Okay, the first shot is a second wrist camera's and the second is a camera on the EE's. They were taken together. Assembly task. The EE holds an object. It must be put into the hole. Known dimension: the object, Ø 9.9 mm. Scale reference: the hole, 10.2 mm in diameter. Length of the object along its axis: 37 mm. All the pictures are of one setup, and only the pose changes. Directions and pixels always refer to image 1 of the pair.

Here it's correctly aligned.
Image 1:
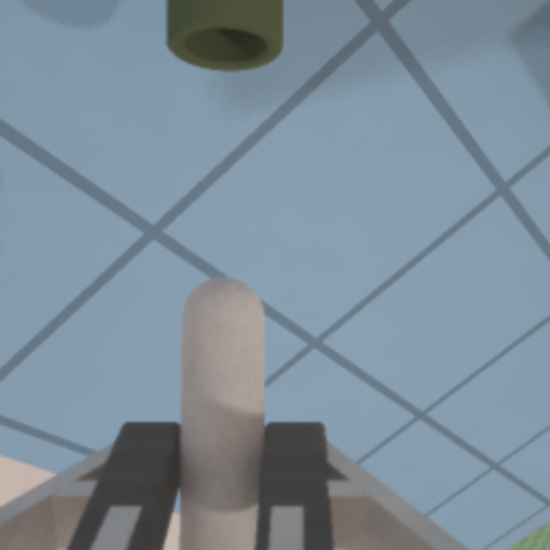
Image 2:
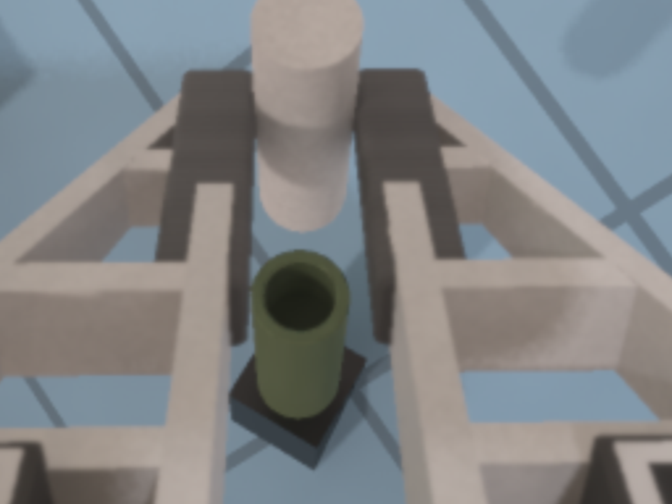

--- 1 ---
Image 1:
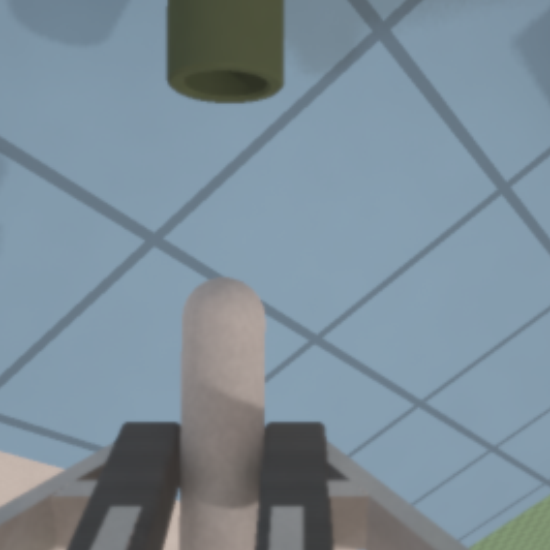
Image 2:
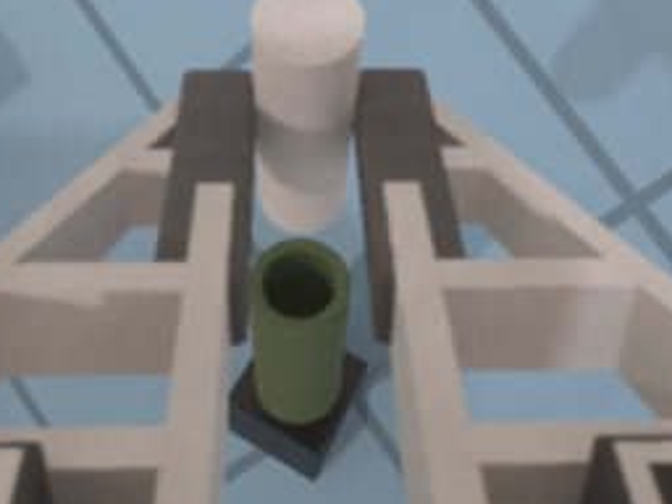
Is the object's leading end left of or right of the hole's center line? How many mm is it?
0.2 mm left
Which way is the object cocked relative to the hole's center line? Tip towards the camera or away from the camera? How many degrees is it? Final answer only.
2° away
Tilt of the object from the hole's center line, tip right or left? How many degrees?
0°
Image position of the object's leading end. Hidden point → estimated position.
[224, 278]
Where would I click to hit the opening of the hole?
[225, 86]
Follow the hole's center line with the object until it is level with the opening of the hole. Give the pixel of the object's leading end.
[224, 82]

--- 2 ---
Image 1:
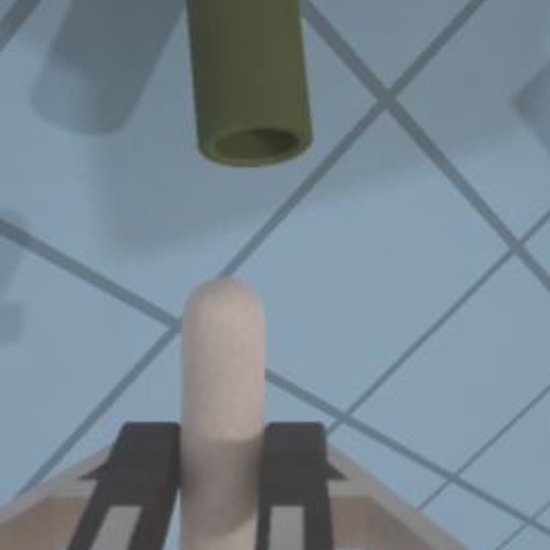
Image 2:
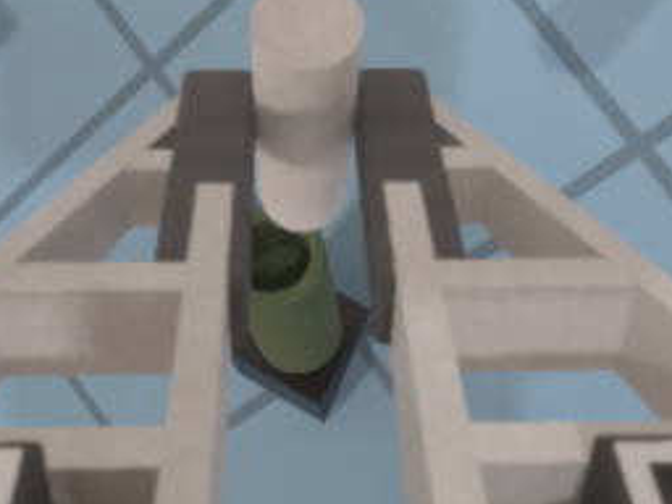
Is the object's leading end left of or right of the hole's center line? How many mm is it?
5.3 mm left
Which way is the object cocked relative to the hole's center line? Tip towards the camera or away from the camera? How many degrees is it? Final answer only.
5° towards
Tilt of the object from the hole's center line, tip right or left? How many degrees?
5° right
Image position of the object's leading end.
[223, 278]
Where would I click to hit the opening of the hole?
[256, 147]
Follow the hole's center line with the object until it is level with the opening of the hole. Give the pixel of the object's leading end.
[212, 151]

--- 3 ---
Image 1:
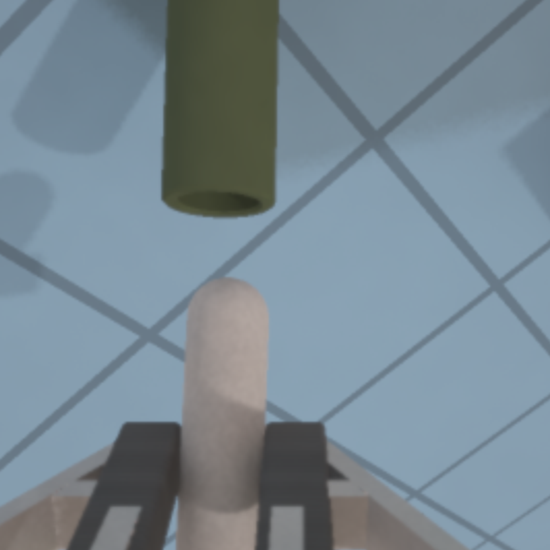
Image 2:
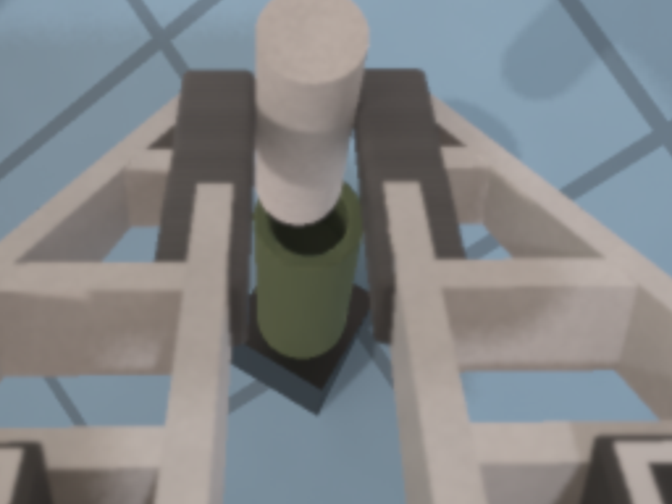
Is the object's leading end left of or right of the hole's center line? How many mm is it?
1.6 mm right
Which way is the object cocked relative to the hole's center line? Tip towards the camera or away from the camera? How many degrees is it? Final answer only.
2° away
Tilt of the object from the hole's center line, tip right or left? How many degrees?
1° right
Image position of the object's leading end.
[229, 279]
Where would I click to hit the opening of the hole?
[218, 204]
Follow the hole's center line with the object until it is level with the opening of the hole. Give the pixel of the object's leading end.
[231, 200]
